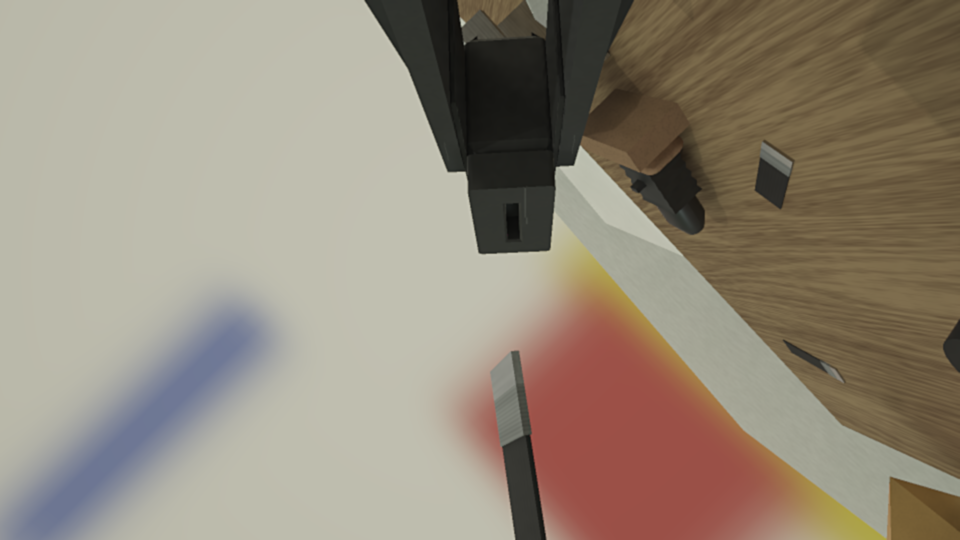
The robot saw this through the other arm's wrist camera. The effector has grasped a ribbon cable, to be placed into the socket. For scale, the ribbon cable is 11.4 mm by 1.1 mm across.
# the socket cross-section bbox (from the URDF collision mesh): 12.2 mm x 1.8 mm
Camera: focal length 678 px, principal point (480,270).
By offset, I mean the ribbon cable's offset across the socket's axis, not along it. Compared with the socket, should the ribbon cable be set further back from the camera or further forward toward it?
Further forward
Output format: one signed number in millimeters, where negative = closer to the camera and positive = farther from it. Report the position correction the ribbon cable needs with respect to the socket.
-0.8
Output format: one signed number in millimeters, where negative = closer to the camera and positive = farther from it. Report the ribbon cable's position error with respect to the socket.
0.8
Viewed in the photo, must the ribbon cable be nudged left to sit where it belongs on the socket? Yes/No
No
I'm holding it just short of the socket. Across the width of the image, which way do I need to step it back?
To the right.
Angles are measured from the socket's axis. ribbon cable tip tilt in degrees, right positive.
-6
